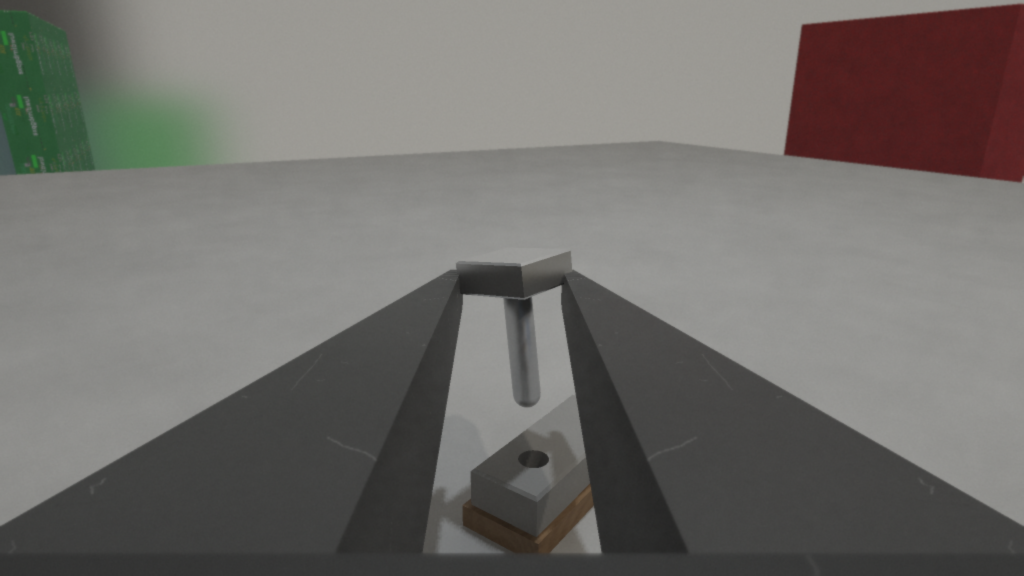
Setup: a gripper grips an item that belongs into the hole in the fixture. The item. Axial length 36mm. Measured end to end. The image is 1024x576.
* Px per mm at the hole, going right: 4.5
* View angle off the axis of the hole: 56°
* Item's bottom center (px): [528, 406]

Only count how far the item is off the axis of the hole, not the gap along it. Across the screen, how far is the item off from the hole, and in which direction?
1 mm to the left

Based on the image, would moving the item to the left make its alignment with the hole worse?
Yes

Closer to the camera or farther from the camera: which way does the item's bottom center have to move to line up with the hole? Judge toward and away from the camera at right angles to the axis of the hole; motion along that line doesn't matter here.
Closer

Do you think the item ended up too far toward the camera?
No
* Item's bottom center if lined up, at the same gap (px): [534, 423]
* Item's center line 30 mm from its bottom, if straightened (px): [529, 283]
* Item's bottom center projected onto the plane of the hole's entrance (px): [527, 440]
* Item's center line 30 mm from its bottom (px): [515, 279]
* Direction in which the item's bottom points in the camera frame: [0.09, 0.97, 0.21]

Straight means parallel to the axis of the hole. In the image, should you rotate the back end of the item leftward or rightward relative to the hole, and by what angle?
Rightward, 6°
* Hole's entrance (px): [533, 459]

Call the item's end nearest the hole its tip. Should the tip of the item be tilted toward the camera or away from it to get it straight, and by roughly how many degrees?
Away from the camera, 6°

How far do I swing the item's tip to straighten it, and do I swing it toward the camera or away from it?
6°, away from the camera
